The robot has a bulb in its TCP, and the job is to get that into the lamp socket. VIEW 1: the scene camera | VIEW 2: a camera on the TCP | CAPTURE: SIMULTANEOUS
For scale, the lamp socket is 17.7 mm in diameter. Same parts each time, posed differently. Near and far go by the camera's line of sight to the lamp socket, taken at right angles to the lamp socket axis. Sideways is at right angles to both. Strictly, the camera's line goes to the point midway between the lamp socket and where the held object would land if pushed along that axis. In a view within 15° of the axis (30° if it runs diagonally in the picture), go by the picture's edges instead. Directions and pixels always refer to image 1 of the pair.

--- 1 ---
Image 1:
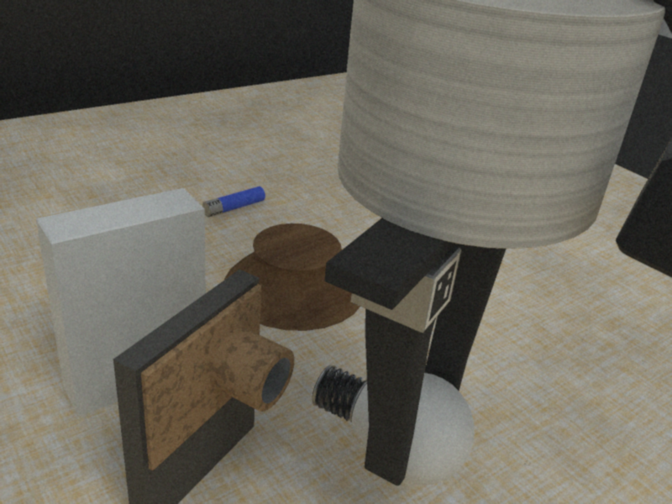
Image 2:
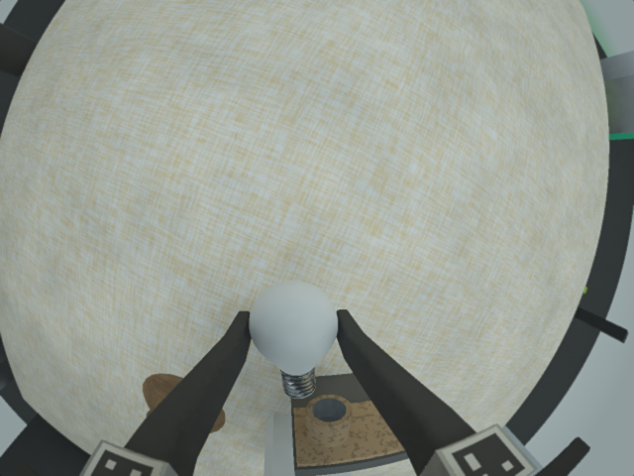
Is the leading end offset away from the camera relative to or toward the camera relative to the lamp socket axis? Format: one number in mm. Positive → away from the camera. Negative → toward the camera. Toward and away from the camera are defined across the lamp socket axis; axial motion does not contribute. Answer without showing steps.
15.0

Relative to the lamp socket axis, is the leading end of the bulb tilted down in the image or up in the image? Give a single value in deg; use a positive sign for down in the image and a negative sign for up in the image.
1.6

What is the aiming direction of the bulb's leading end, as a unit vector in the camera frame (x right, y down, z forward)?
[-0.88, -0.32, 0.36]

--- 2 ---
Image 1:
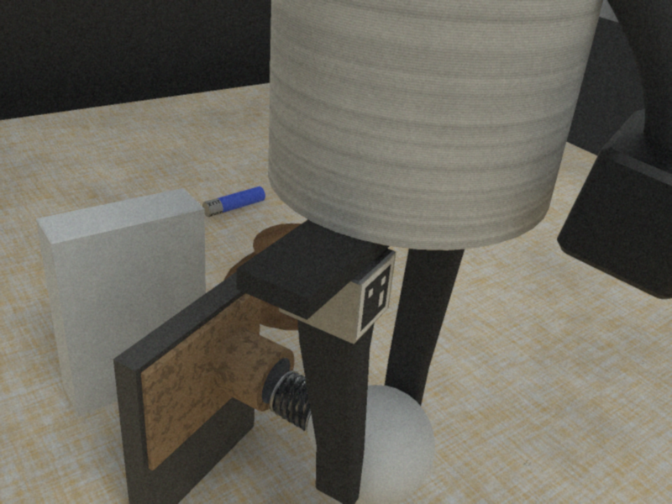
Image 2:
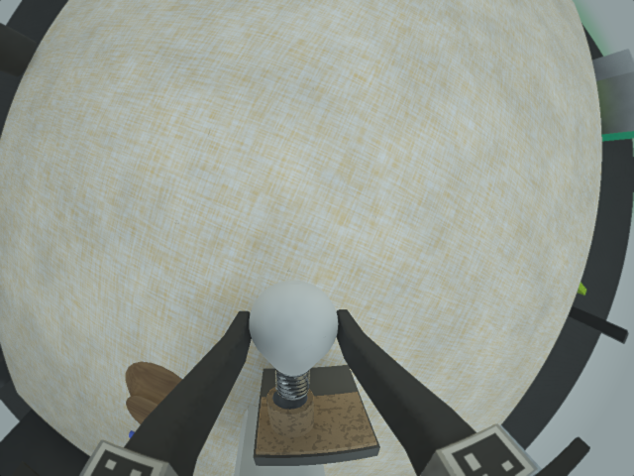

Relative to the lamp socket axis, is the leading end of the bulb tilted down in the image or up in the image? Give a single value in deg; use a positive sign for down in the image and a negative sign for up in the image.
-2.5

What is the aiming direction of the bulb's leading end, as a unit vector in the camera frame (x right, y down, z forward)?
[-0.83, -0.36, 0.43]

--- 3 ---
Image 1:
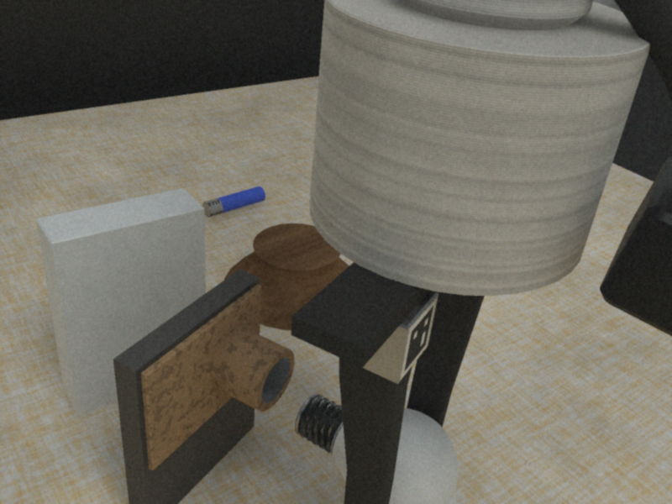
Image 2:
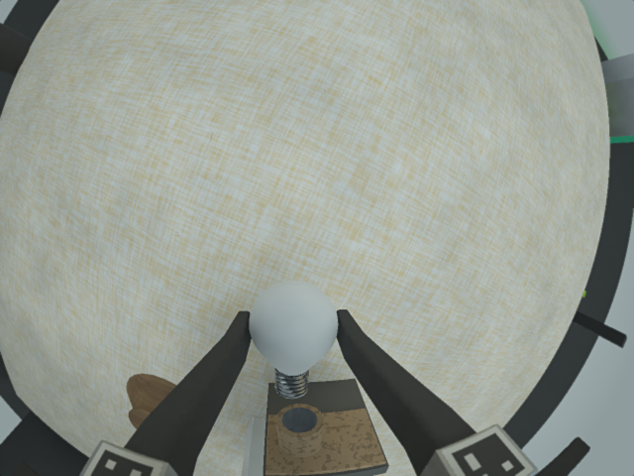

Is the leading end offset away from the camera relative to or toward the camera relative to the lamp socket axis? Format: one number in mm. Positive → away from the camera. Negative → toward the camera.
11.0

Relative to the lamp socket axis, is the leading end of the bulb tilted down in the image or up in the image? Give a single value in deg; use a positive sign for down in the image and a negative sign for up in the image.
-2.3

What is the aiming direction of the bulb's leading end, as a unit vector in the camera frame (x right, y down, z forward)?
[-0.83, -0.36, 0.43]

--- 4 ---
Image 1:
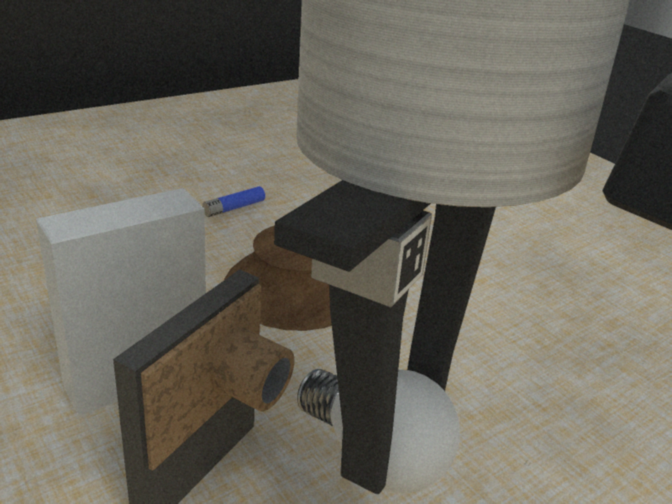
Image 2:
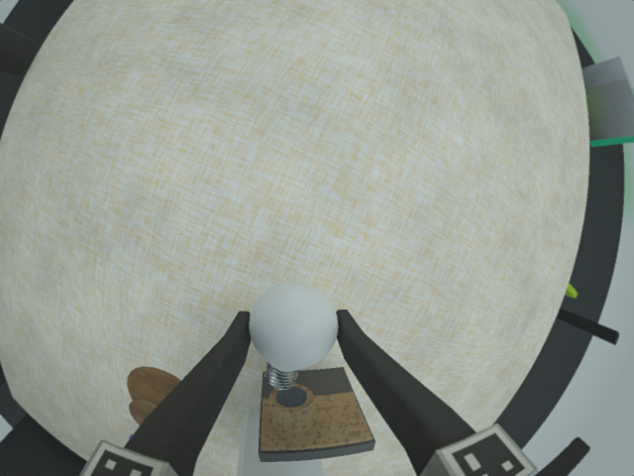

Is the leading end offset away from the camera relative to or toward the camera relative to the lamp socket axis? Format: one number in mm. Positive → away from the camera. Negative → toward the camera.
5.1

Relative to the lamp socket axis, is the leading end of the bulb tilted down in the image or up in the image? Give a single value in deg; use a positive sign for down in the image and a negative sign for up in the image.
1.0

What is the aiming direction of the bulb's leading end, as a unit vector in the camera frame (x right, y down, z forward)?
[-0.74, -0.20, 0.65]

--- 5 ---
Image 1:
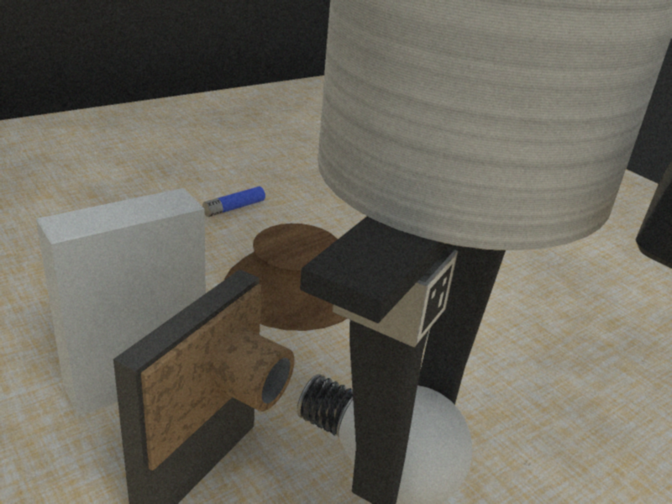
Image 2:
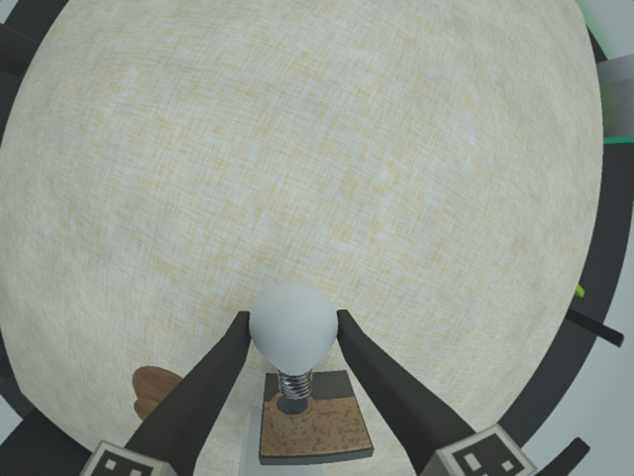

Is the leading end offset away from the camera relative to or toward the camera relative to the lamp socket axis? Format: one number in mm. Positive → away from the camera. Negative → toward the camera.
-3.9

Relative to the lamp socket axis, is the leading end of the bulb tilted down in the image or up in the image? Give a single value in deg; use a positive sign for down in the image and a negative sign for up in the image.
0.0

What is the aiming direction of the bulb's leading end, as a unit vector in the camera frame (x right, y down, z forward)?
[-0.86, -0.34, 0.39]
